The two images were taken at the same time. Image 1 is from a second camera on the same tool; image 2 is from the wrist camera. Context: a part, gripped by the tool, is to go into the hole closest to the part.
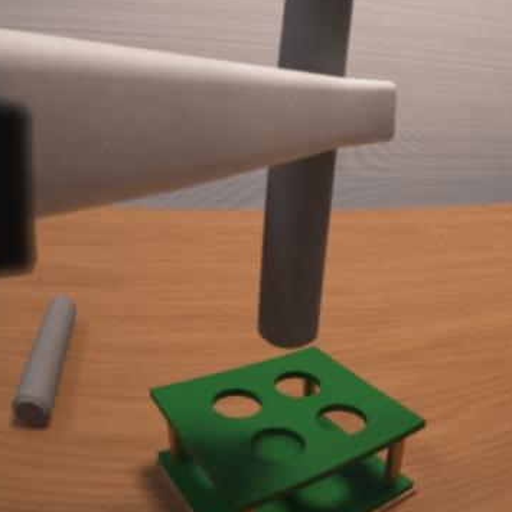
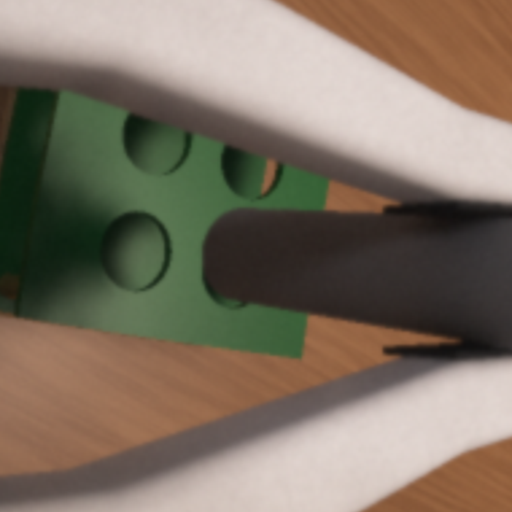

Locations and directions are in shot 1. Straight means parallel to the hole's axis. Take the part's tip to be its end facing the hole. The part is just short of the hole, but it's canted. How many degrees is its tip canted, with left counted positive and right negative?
+2°
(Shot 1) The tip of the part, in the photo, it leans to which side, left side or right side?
left
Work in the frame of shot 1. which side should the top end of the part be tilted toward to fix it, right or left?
left
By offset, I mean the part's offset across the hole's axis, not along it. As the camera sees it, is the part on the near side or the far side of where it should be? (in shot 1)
the far side
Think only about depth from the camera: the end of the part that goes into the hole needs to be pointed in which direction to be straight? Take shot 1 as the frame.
Toward the camera
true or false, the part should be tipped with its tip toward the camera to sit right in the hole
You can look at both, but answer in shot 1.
true
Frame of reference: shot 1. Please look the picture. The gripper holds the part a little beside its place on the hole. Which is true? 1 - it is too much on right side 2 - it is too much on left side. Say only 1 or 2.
1
